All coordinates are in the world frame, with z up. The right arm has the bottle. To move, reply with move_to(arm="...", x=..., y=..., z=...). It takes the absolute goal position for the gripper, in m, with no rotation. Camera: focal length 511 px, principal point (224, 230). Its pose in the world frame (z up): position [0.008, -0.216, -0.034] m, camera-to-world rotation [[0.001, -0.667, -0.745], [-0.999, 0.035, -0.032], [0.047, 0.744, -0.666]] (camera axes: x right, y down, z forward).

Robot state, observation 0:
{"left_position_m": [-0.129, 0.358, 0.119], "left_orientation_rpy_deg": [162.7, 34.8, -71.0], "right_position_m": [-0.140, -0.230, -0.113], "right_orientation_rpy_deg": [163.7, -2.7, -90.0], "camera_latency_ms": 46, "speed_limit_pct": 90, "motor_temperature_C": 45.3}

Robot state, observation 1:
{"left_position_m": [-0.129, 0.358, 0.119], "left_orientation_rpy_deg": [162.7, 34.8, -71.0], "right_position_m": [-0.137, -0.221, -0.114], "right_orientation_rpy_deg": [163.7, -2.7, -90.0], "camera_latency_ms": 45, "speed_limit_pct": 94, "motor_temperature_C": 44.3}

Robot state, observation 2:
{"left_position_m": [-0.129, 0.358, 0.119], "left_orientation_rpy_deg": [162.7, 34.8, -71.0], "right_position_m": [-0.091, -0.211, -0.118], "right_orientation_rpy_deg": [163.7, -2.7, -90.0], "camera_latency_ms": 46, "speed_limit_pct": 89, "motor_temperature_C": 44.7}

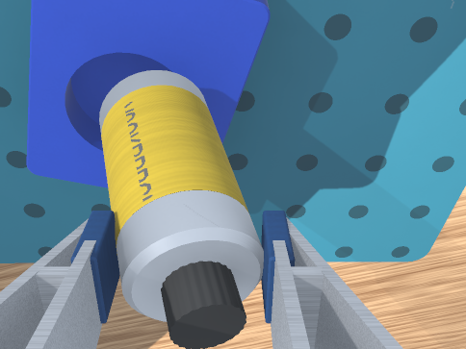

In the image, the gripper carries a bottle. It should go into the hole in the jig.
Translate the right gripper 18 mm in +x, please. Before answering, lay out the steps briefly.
Now at [-0.091, -0.211, -0.118]
Move by [0.018, 0.000, 0.000]
x: -0.091 + 0.018 = -0.073
y: -0.211 + 0.000 = -0.211
z: -0.118 + 0.000 = -0.118
Final answer: move_to(arm="right", x=-0.073, y=-0.211, z=-0.118)
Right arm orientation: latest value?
[163.7, -2.7, -90.0]
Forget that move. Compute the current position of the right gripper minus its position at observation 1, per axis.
[0.046, 0.010, -0.004]
